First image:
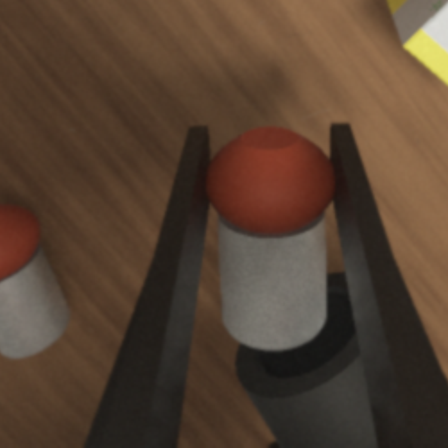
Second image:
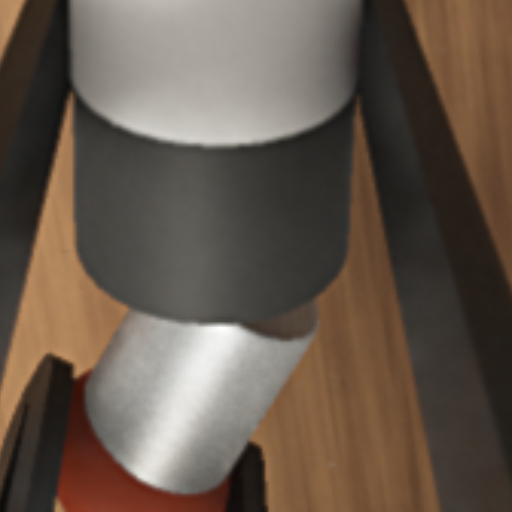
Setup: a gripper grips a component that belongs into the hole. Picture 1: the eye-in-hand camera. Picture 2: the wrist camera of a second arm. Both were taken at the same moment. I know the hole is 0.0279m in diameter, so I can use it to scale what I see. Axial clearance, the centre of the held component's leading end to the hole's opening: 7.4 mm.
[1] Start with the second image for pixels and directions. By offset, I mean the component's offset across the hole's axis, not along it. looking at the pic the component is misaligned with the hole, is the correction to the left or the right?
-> to the left
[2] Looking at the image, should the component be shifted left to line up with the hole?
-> Yes
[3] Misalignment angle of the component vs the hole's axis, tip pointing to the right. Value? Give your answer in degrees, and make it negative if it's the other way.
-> 26
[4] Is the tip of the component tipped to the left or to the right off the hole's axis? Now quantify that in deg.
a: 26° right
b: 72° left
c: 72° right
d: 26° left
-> a
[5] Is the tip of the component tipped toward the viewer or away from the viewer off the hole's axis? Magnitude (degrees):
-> 1° away
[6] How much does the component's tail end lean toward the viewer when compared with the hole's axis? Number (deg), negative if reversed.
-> 1
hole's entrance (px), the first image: (307, 329)
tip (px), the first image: (273, 316)
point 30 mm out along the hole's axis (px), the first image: (250, 233)
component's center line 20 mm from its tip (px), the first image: (272, 244)
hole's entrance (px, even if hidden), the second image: (211, 231)
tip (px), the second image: (247, 276)
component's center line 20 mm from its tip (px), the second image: (187, 375)
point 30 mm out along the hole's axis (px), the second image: (208, 397)
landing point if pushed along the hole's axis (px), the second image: (248, 234)
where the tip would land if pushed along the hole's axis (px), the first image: (287, 339)
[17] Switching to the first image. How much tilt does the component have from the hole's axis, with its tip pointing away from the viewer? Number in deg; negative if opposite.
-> 9
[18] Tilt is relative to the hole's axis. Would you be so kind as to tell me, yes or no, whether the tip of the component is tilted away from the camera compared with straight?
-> Yes
